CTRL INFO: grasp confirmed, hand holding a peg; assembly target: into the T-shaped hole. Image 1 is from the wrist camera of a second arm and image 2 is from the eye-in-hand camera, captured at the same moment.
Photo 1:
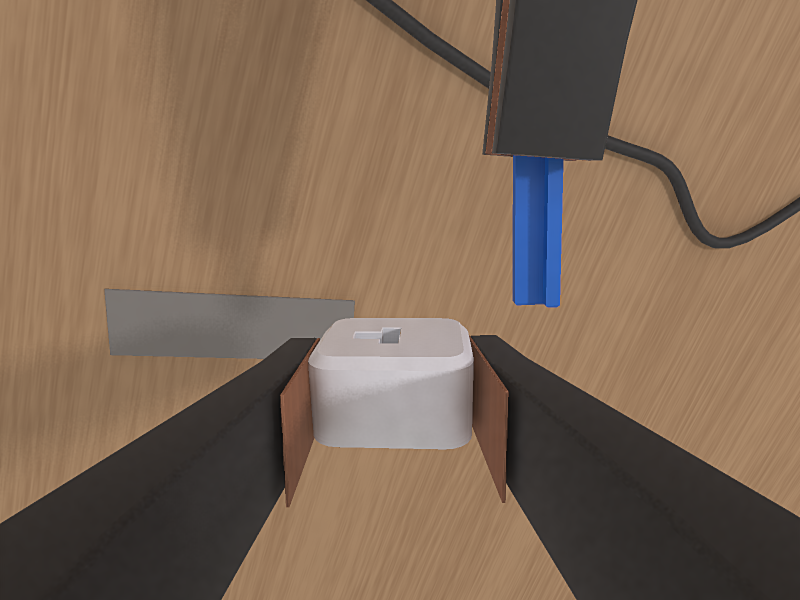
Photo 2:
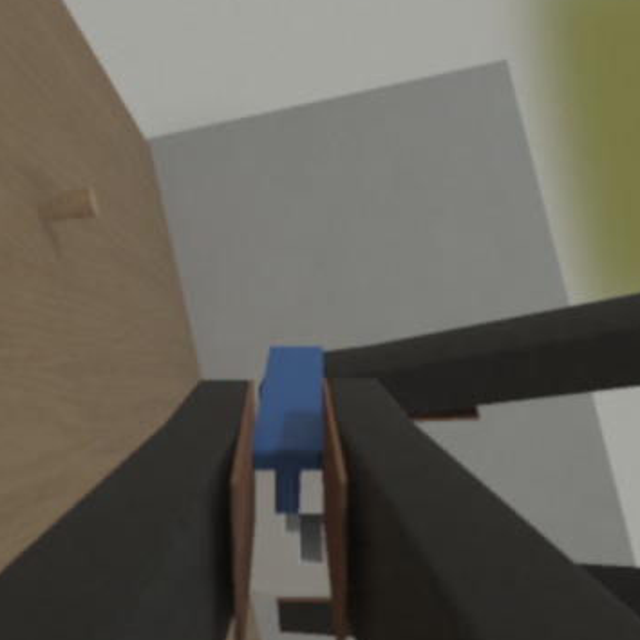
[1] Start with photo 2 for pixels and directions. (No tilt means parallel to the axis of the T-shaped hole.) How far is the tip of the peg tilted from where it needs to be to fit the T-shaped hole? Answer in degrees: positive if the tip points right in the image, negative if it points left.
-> +2°
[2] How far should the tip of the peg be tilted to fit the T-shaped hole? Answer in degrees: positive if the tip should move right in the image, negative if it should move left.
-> -2°
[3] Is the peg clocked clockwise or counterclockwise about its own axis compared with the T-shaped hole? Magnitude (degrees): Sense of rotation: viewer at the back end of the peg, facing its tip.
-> counterclockwise, 1°
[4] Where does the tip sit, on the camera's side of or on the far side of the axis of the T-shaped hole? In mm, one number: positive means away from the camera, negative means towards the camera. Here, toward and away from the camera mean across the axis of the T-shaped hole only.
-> -37
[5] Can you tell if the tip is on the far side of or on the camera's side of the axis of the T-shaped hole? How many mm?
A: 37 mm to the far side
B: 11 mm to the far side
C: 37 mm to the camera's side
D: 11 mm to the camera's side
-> C
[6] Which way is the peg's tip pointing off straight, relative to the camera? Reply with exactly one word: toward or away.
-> toward
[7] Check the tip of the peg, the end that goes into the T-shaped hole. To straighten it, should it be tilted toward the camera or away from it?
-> Away from it
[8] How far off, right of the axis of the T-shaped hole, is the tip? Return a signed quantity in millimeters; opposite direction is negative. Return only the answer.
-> -1
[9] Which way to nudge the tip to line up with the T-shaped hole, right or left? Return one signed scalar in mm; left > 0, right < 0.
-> -1
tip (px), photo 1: (534, 303)
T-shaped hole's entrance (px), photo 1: (376, 335)
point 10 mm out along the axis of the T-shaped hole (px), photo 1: (375, 294)
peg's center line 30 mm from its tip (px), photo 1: (535, 171)
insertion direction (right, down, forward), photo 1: [0.02, 0.96, 0.27]
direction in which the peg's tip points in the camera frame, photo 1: [0.05, 0.97, 0.23]
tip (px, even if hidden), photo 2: (296, 370)
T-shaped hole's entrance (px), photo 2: (311, 538)
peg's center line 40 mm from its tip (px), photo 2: (287, 471)
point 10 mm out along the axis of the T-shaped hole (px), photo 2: (313, 565)
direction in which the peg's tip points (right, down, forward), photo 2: [0.01, -0.28, 0.96]
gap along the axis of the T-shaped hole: 7 mm
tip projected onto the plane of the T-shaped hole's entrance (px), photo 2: (296, 359)
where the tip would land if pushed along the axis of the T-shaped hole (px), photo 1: (532, 330)
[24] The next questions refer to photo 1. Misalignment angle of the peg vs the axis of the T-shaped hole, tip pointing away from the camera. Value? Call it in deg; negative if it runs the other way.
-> -2
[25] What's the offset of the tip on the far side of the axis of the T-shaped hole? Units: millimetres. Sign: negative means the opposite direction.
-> +5
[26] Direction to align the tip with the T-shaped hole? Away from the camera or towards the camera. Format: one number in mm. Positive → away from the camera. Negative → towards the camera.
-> -5
